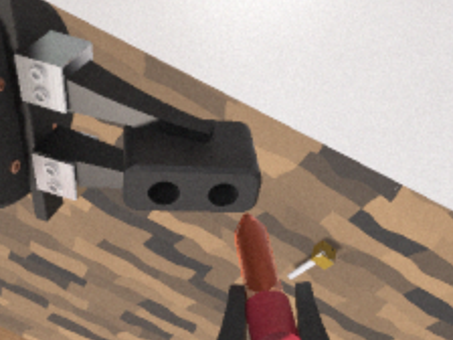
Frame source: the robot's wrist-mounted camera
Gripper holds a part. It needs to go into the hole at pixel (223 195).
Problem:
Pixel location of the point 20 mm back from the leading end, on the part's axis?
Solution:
[256, 258]

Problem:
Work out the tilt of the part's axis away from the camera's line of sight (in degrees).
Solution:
38

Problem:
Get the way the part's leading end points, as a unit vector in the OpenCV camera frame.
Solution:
[-0.16, -0.62, 0.77]

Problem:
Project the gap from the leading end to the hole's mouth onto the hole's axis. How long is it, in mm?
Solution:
17.0 mm

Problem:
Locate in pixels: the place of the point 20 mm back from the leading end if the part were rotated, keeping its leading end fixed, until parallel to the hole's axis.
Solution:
[255, 264]

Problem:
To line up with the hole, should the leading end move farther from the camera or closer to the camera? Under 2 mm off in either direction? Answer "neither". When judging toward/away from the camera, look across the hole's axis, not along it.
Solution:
Farther

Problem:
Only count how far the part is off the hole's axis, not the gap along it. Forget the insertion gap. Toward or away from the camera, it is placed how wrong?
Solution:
Too much toward the camera

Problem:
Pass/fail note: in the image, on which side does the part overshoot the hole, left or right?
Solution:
Right

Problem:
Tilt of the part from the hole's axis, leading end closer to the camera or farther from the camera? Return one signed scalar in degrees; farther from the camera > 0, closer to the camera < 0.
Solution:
7

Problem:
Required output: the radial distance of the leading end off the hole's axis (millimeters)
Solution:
8.3
